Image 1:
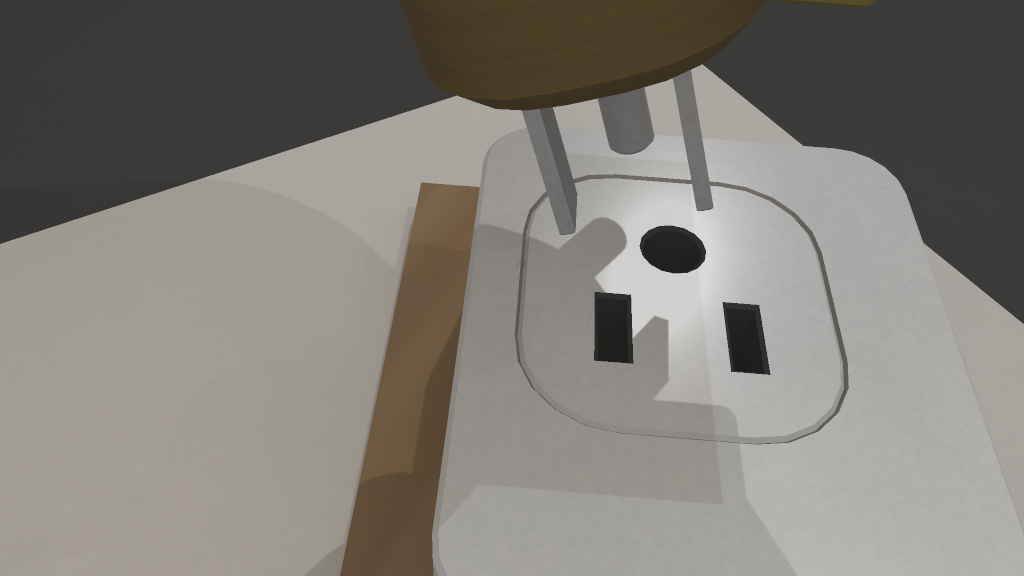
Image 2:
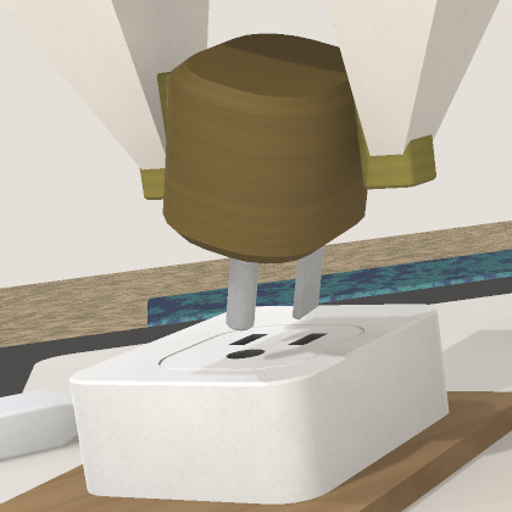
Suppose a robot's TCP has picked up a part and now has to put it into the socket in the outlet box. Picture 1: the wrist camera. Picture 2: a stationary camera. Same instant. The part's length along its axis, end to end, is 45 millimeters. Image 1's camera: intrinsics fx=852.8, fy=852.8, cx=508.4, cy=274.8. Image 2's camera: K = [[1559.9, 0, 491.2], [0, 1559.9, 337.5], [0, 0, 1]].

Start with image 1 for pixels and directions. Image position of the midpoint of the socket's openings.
(676, 291)
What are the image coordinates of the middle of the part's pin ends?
(633, 175)
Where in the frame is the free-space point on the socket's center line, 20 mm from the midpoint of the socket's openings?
(721, 134)
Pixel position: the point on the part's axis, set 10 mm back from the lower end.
(613, 86)
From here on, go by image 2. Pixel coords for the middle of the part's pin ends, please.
(258, 312)
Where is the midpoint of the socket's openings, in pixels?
(263, 345)
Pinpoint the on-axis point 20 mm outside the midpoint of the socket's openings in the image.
(248, 236)
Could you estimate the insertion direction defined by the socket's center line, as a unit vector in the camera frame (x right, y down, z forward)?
[0.10, 0.97, 0.21]
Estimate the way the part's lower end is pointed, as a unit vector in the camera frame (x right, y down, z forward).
[-0.14, 0.88, 0.46]
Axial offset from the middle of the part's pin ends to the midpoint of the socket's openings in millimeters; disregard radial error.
8 mm
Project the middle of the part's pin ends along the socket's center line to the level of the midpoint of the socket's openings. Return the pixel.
(264, 356)
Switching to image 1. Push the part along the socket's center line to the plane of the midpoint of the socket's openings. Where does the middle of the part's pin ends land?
(622, 230)
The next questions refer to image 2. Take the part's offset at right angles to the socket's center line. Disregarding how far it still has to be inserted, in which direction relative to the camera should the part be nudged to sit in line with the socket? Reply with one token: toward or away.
away
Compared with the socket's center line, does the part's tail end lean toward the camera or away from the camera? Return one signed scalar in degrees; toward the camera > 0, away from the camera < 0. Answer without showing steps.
+17.7
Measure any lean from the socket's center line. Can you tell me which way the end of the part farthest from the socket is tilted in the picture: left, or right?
Right
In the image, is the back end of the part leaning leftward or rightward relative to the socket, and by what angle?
Rightward, 11.0°
